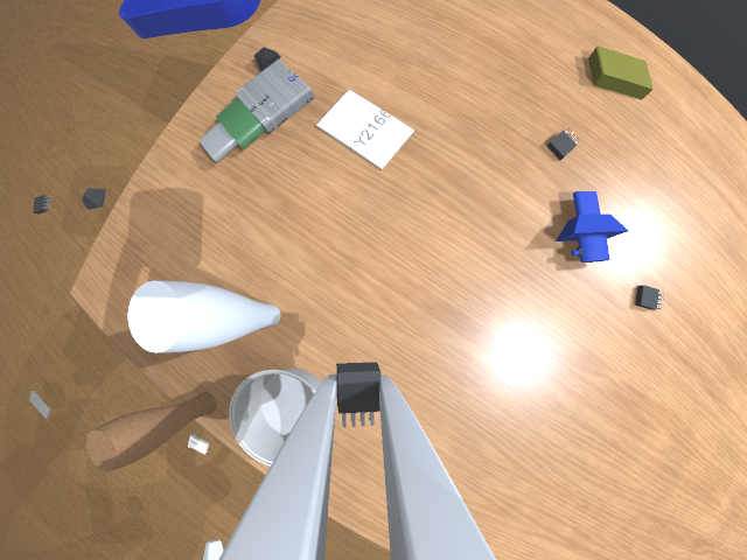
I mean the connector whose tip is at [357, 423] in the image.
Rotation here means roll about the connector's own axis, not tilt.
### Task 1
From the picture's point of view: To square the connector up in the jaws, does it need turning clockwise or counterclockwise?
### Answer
Clockwise
